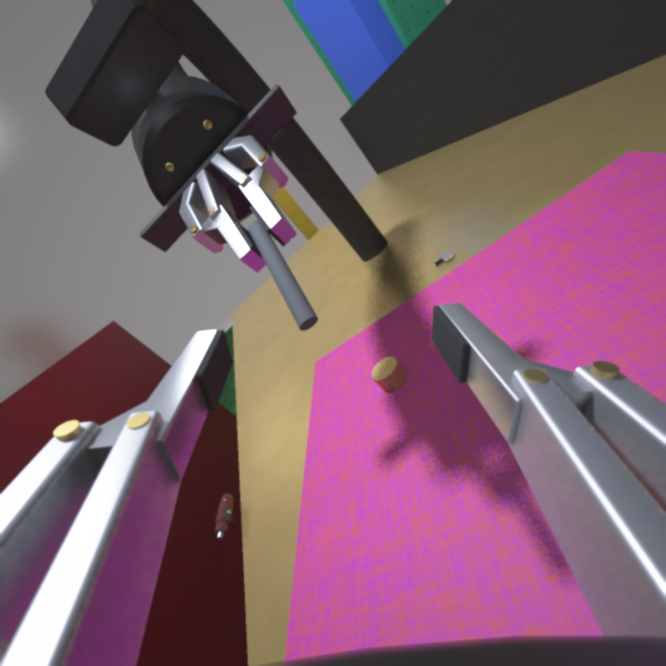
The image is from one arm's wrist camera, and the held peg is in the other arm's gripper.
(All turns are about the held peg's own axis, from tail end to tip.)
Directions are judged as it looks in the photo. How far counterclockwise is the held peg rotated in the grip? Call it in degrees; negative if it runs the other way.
-4
